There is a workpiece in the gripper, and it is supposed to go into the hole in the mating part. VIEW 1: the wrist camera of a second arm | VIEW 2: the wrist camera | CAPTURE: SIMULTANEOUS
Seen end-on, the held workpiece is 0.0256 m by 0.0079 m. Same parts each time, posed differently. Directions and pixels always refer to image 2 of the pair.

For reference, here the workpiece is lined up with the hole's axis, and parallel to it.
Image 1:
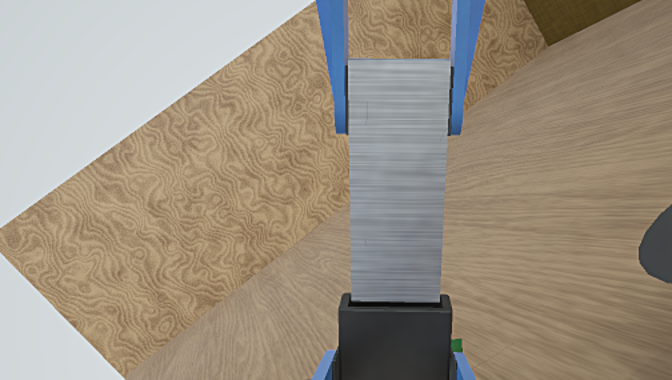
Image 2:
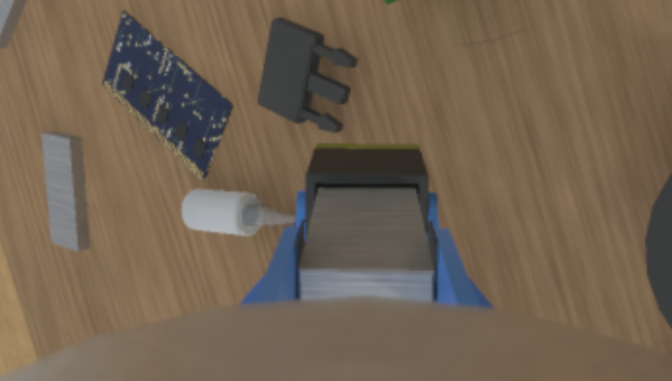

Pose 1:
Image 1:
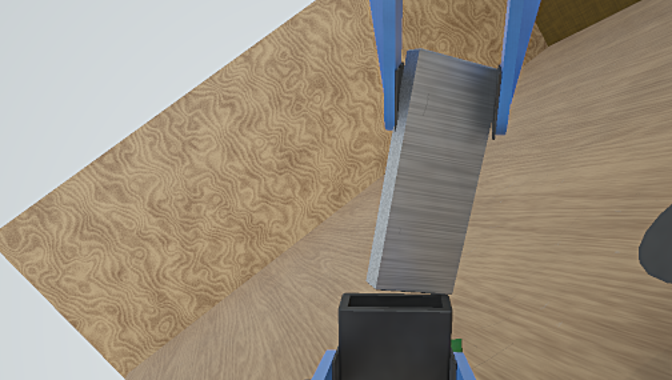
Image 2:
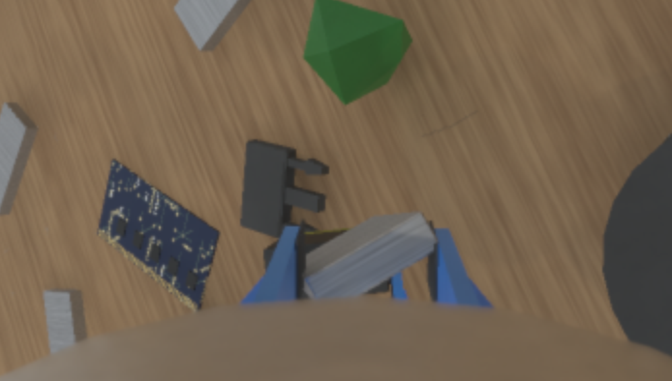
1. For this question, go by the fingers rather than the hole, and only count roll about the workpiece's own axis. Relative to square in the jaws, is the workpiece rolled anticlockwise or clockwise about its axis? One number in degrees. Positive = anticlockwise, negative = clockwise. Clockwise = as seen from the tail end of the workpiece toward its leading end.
30

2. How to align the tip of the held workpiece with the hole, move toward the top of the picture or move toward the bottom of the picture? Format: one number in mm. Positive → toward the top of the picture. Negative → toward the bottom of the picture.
-5

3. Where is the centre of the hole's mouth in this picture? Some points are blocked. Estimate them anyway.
(325, 270)

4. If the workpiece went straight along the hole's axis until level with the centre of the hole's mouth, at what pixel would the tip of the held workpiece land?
(339, 251)

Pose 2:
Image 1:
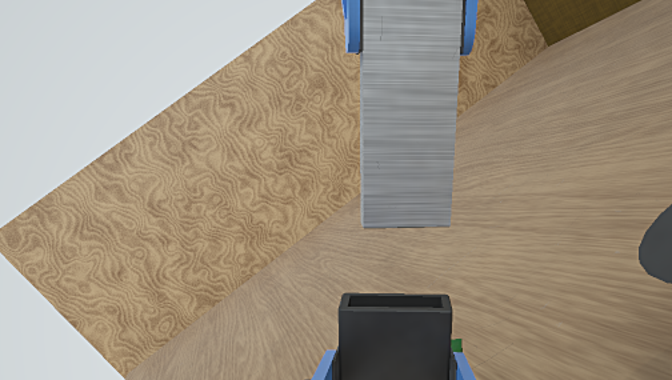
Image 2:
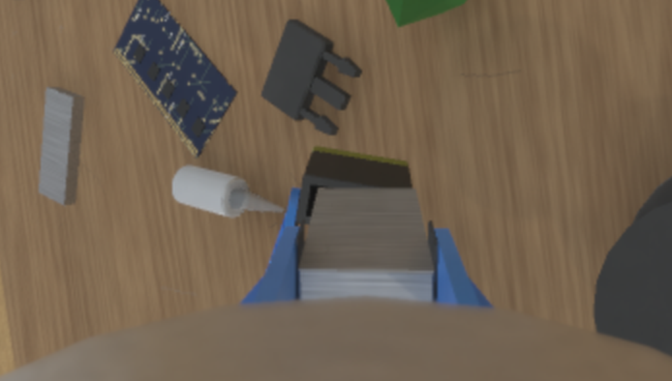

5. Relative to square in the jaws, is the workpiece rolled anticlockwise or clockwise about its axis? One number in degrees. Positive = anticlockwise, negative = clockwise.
0

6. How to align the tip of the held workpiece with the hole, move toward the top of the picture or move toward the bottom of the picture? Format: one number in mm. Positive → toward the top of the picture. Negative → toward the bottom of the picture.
-7

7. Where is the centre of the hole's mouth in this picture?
(354, 208)

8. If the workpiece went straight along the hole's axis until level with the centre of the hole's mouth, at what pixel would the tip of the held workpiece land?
(367, 183)

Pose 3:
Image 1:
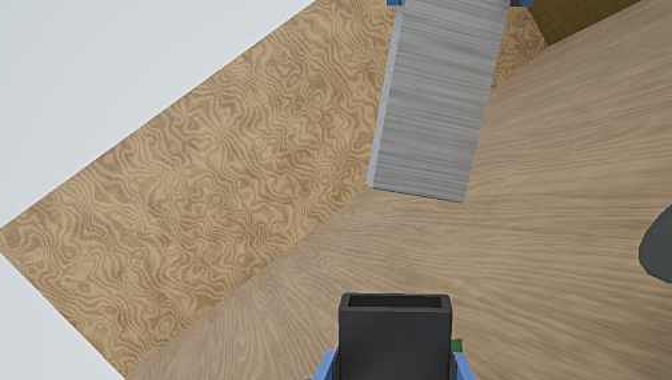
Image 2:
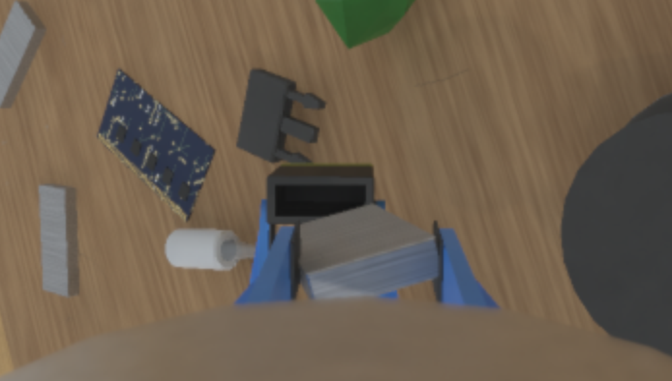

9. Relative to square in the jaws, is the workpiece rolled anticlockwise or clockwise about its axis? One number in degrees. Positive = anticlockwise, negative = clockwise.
15

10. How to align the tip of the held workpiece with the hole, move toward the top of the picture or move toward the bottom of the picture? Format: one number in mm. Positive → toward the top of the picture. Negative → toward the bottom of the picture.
4

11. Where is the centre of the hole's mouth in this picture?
(320, 200)

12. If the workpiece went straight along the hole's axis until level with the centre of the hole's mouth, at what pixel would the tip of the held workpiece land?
(335, 212)

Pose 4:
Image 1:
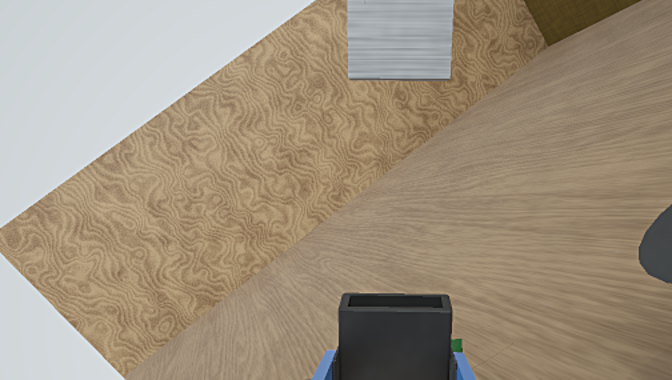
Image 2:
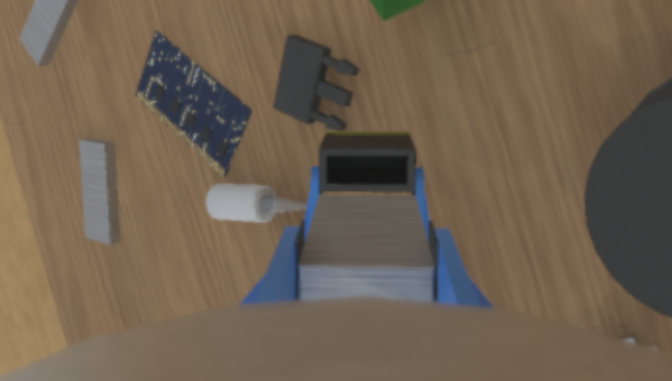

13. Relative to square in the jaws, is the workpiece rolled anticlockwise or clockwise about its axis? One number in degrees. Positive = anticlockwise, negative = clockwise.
0

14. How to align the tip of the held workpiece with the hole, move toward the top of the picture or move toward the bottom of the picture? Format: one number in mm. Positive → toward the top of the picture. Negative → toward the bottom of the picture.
0

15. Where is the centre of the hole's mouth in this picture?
(366, 170)

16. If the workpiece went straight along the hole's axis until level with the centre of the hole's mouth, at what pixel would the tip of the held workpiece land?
(367, 169)

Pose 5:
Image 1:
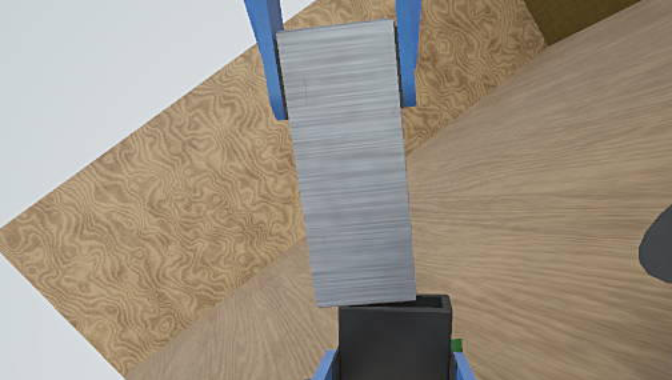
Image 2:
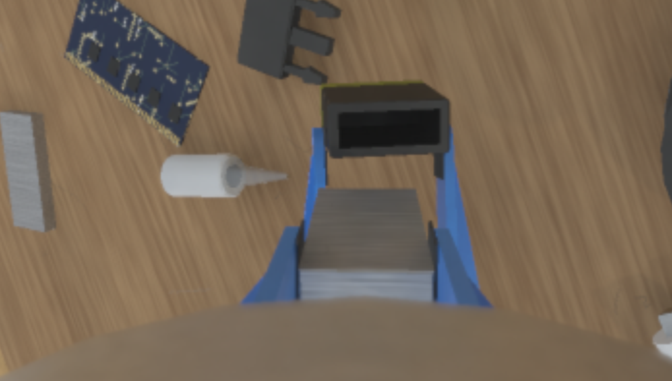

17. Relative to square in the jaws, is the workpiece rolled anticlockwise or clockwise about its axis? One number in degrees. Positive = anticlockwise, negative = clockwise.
0

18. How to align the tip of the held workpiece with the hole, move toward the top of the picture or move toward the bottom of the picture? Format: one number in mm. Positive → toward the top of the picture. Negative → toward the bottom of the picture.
19

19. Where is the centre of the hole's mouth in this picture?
(389, 128)

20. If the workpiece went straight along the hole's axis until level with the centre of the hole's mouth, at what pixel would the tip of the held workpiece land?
(364, 195)
